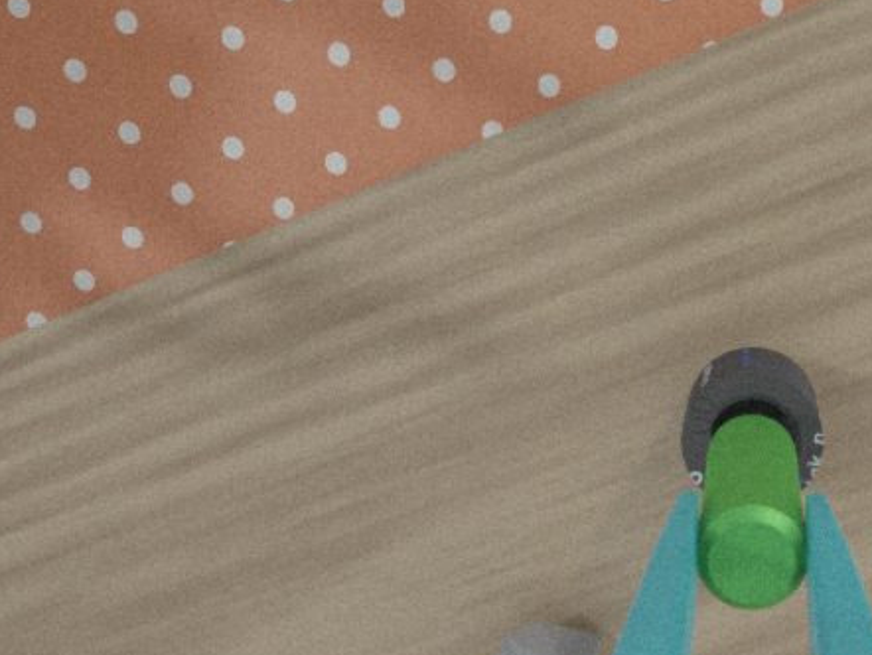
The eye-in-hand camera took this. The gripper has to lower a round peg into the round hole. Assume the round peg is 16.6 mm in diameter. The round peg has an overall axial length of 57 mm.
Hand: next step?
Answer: It's lined up and straight, so guide it straight in.
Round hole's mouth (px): (752, 442)
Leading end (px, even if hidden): (751, 455)
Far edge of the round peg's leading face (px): (751, 487)
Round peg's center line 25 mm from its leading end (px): (751, 496)
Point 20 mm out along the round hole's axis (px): (751, 472)
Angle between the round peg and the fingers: 8.6°
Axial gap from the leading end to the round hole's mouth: 8.9 mm
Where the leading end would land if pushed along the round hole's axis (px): (751, 442)
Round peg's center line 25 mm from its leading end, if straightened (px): (751, 496)
